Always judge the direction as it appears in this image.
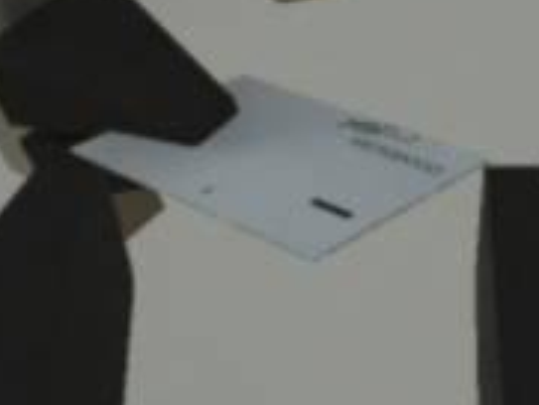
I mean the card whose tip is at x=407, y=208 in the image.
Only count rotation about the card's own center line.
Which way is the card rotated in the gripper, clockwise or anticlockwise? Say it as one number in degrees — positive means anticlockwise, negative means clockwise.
-15
